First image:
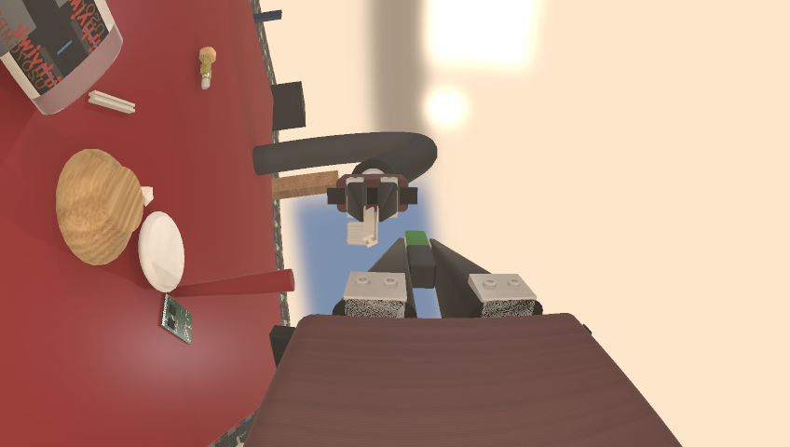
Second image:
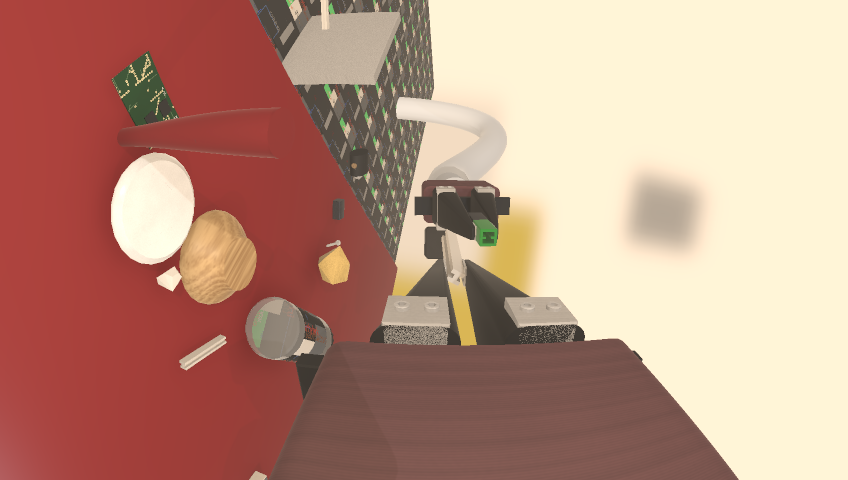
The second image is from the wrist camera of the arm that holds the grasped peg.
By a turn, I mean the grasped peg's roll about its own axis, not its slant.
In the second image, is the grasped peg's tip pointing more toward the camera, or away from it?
away

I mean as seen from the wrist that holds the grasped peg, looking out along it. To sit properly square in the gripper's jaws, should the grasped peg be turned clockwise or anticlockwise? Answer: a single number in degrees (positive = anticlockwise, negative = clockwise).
28
